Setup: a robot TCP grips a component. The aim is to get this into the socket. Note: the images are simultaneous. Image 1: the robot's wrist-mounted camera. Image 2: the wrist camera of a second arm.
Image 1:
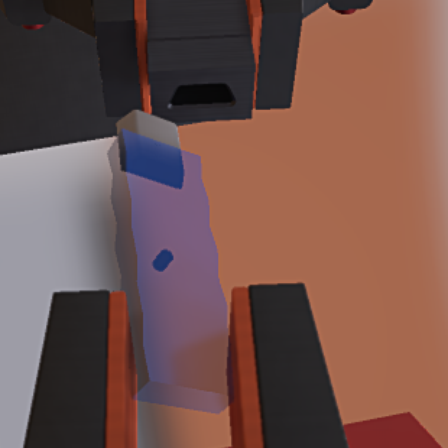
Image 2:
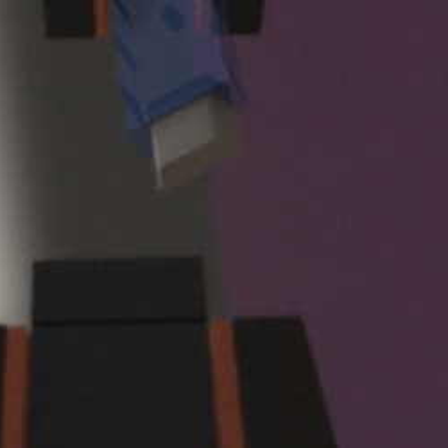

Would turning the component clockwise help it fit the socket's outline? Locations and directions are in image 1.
No.
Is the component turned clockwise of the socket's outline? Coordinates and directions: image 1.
Yes.
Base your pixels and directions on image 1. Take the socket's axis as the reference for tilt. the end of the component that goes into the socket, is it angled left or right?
left
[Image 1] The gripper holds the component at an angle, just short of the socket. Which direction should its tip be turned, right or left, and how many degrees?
Right, 3.7 degrees
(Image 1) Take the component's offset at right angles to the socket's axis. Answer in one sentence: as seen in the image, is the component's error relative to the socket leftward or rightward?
Its error is leftward.
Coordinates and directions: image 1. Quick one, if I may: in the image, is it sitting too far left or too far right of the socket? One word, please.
left
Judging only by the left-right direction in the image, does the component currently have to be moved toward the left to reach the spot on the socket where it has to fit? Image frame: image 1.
No
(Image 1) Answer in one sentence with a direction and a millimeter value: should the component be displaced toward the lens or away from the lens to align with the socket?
It should be displaced 5.0 mm away from the lens.
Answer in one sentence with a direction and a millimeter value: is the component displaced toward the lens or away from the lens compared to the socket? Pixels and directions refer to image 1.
It is displaced 5.0 mm toward the lens.
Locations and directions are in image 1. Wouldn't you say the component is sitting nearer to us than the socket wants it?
Yes
